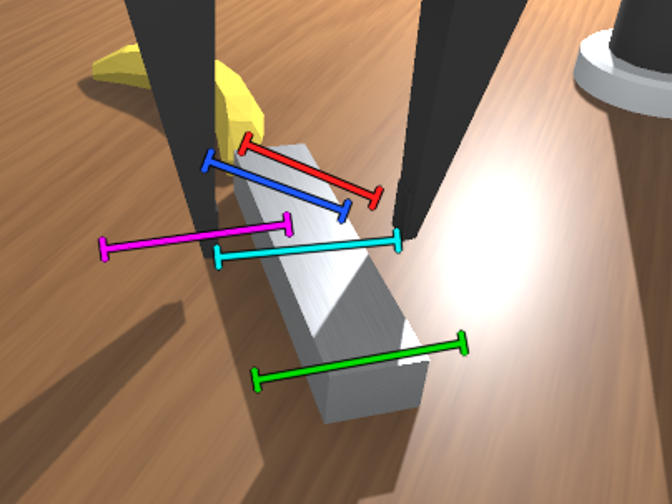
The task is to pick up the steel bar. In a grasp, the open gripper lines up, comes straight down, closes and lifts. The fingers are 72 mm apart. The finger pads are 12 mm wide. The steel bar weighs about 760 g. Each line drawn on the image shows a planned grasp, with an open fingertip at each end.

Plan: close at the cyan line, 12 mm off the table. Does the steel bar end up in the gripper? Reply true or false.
true
